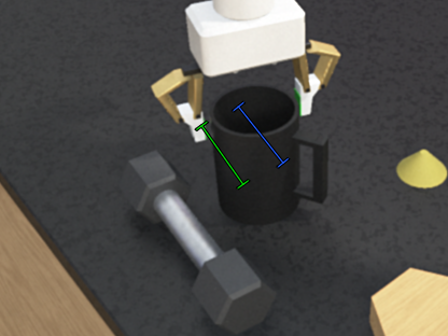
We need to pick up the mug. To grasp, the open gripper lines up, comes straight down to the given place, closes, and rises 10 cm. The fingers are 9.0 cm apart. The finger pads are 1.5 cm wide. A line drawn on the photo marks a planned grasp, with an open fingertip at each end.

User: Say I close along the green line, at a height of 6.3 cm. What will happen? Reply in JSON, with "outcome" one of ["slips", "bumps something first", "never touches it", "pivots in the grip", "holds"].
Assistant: {"outcome": "slips"}
